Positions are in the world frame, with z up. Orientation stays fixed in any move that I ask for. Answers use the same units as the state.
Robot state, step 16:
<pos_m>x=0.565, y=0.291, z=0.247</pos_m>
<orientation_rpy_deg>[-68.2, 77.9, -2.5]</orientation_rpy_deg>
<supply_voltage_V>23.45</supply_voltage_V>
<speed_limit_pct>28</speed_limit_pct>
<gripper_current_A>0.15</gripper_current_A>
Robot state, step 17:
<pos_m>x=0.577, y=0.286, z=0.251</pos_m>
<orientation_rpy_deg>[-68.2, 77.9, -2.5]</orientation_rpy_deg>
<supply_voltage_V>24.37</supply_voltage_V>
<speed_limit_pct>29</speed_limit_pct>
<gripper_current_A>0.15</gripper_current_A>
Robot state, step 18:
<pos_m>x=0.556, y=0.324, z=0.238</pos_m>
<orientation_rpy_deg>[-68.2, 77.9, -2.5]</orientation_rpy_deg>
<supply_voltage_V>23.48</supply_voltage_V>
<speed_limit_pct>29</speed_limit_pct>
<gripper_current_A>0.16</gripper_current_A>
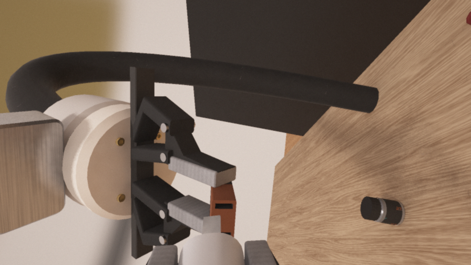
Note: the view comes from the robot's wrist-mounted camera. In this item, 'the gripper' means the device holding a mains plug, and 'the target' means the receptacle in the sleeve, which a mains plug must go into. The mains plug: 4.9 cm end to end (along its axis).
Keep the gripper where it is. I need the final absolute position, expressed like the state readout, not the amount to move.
x=0.556, y=0.324, z=0.238
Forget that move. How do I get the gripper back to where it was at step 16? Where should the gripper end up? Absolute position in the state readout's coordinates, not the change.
x=0.565, y=0.291, z=0.247
